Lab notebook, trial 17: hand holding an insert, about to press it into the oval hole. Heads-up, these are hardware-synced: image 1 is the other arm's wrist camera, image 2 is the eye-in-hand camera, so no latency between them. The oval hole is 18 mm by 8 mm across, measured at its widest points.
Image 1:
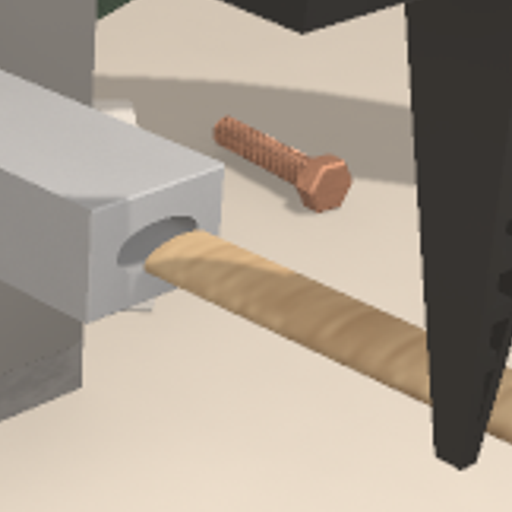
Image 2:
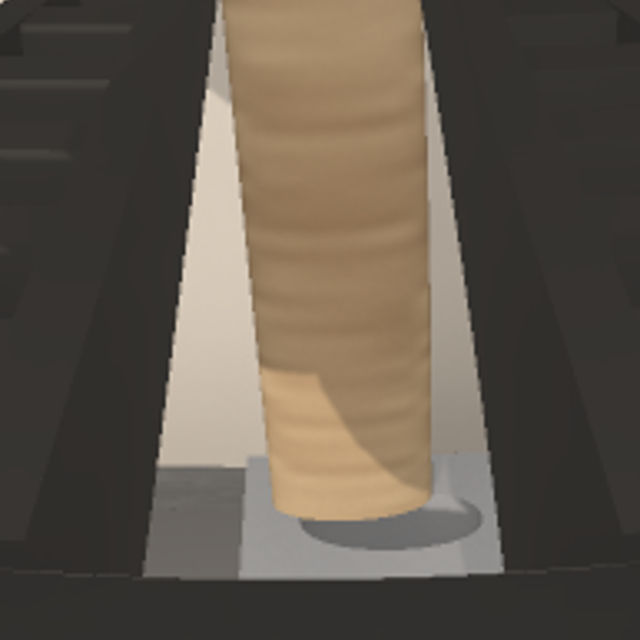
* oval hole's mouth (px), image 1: (158, 243)
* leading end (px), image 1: (177, 252)
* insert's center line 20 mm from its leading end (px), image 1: (275, 297)
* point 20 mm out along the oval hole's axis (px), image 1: (252, 287)
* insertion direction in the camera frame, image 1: [-0.68, -0.36, 0.64]
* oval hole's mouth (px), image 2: (391, 520)
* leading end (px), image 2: (352, 499)
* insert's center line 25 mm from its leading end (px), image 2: (341, 306)
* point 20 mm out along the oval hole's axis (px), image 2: (400, 374)
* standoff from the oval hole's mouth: 1 mm
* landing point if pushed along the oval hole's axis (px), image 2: (352, 503)
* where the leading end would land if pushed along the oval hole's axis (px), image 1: (174, 250)
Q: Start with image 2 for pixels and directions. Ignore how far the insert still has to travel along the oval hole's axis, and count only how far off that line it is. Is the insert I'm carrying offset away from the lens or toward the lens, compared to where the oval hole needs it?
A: It's offset away from the lens.
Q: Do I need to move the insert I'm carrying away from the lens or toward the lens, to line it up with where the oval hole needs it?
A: I need to move it toward the lens.
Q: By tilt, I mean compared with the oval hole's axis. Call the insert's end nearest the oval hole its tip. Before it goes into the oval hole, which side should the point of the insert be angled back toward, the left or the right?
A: It should be angled back toward the left.
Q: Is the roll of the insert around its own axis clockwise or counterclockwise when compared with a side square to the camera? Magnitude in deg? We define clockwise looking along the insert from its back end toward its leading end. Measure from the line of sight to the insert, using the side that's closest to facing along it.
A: 1° clockwise
